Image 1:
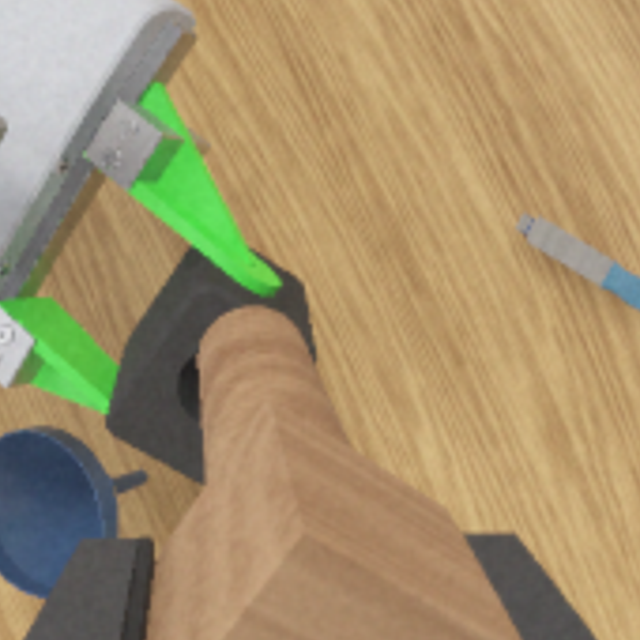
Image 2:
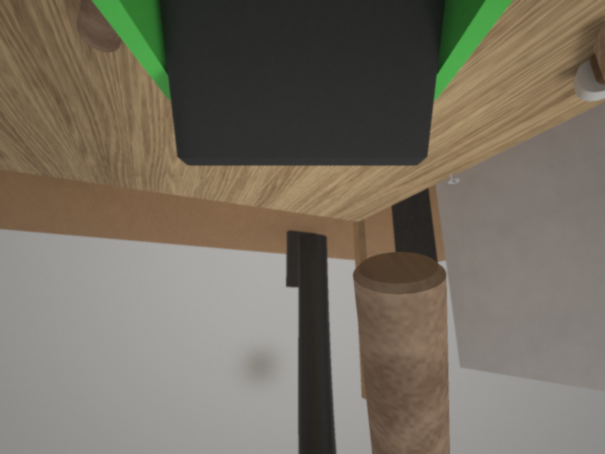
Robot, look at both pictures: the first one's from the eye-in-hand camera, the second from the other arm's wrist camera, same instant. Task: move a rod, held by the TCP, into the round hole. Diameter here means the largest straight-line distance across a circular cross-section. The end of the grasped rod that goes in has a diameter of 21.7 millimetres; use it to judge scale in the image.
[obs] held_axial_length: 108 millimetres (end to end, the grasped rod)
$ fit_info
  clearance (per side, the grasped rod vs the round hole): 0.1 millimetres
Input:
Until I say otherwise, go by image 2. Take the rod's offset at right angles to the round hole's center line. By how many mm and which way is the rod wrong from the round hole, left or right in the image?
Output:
20.7 mm right
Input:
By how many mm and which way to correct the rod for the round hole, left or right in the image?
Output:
20.7 mm left
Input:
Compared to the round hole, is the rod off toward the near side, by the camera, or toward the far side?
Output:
Toward the near side, 2.1 mm.
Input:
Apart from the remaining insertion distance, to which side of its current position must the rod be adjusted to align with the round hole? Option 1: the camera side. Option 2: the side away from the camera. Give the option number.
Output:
2
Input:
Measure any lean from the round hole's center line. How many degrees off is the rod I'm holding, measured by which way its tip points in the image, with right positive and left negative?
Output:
-8°
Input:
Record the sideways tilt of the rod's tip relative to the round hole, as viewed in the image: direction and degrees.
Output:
Left, 8°
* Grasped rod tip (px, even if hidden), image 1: [251, 356]
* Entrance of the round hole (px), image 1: [223, 388]
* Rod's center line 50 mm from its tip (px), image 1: [276, 455]
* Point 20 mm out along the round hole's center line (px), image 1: [221, 430]
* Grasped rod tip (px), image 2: [397, 266]
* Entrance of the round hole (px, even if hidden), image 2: [315, 158]
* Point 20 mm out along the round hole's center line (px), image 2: [314, 238]
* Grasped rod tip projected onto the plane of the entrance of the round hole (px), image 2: [407, 160]
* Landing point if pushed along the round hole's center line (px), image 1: [250, 310]
